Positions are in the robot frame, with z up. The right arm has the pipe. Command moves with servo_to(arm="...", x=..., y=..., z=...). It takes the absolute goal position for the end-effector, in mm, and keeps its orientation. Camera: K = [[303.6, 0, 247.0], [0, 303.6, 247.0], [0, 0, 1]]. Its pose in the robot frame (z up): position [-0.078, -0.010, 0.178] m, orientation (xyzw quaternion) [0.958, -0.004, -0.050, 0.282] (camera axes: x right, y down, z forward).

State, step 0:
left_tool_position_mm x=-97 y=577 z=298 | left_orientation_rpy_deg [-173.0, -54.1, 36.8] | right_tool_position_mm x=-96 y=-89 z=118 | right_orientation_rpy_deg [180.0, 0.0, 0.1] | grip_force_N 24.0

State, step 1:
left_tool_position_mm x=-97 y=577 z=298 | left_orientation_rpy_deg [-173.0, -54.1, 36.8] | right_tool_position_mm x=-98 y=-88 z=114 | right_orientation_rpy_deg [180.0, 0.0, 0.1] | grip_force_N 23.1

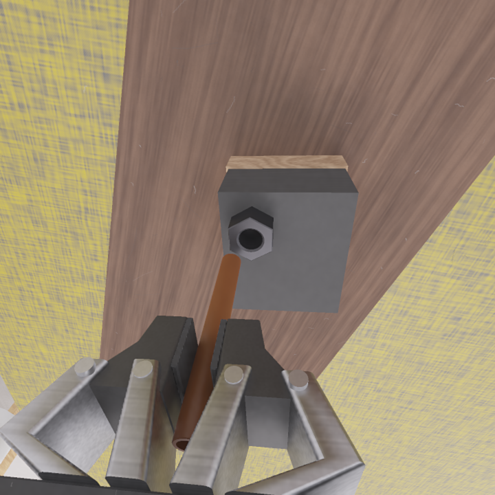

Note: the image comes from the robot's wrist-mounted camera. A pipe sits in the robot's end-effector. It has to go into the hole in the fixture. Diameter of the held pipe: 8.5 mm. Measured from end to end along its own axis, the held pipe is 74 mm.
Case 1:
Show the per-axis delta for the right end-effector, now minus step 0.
x=-2 y=1 z=-4

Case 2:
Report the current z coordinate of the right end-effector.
114 mm

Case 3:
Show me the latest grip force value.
23.1 N

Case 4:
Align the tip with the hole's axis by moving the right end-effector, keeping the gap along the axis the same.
servo_to(arm="right", x=-90, y=-80, z=114)
